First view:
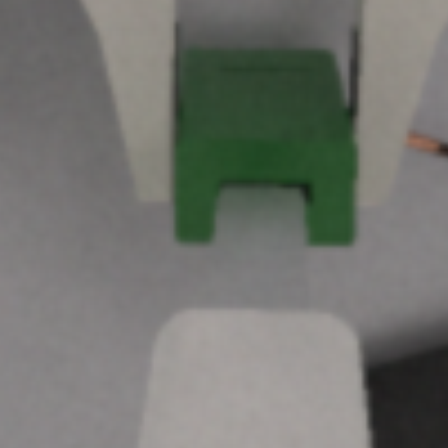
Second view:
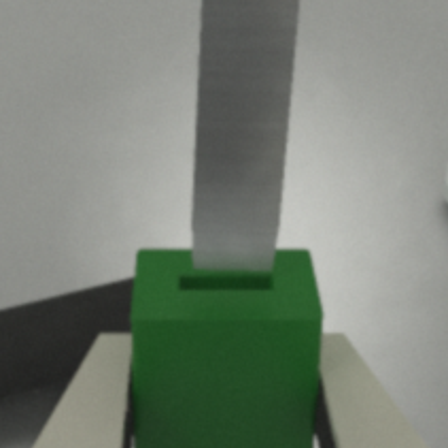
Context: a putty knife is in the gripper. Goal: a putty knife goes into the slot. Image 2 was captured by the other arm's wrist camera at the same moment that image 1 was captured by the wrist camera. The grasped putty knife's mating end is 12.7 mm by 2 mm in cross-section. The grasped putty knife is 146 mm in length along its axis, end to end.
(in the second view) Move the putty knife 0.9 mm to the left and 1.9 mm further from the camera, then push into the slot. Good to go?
Yes. It's already straight, so go ahead.
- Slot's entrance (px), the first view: (265, 193)
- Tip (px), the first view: (261, 189)
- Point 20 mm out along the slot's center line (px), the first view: (269, 239)
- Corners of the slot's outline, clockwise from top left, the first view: (220, 182), (312, 183), (311, 204), (219, 202)
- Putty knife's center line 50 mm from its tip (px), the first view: (258, 313)
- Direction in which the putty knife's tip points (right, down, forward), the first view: [0.05, -0.21, 0.98]
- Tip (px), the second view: (232, 267)
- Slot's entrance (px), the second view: (225, 281)
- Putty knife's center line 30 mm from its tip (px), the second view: (244, 84)
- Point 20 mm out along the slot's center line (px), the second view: (228, 165)
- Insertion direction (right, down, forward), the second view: [-0.01, 0.94, 0.35]
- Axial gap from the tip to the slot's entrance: 3.9 mm
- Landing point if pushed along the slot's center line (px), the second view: (231, 289)
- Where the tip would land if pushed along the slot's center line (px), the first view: (260, 181)

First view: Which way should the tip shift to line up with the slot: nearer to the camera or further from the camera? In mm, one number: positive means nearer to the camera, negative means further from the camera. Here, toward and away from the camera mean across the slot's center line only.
-2.0

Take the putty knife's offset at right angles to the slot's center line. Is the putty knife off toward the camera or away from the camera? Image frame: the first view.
toward the camera
